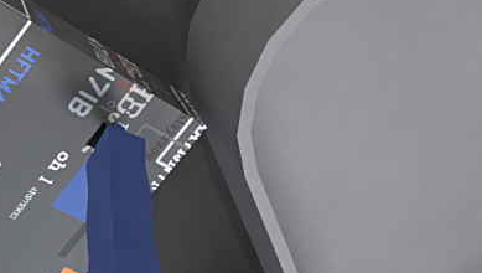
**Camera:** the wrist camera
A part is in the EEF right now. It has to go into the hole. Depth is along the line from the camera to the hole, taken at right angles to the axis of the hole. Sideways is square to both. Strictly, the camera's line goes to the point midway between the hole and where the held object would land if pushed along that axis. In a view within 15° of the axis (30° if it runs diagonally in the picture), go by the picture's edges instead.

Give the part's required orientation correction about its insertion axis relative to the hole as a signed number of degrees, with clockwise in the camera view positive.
14°
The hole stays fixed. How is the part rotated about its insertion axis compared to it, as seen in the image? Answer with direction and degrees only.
counterclockwise 14 degrees
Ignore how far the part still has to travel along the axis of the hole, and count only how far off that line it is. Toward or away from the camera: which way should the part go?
Away from the camera
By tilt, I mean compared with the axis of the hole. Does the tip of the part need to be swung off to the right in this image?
No.
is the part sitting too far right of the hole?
yes
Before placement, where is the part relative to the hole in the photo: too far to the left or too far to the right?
It's too far to the right.
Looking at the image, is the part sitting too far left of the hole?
No
